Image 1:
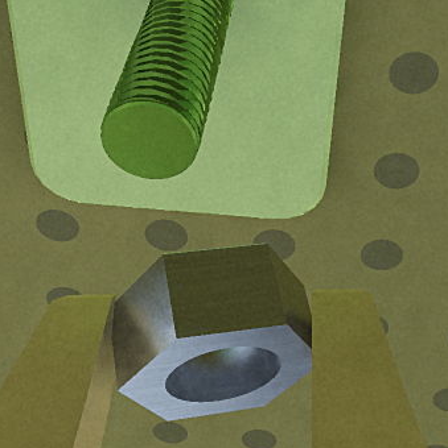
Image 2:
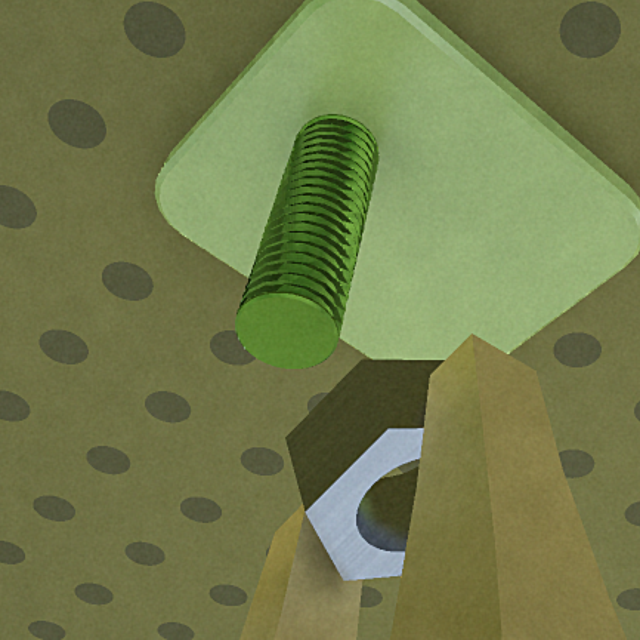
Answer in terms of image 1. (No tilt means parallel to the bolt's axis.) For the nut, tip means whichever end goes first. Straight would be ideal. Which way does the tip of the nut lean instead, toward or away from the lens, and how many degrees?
Toward the lens, 10°

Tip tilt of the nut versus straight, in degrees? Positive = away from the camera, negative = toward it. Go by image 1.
-10°

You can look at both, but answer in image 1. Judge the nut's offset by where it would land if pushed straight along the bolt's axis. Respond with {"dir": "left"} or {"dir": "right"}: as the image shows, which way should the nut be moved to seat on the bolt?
{"dir": "left"}

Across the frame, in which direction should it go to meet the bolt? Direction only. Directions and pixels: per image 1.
left

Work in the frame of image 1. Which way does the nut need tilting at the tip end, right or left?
Right

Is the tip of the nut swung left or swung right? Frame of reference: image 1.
It's swung left.

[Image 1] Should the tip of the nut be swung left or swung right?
It should be swung right.

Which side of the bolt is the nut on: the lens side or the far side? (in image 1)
the far side

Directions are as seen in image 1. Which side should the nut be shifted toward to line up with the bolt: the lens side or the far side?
the lens side

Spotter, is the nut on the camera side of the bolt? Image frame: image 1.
No
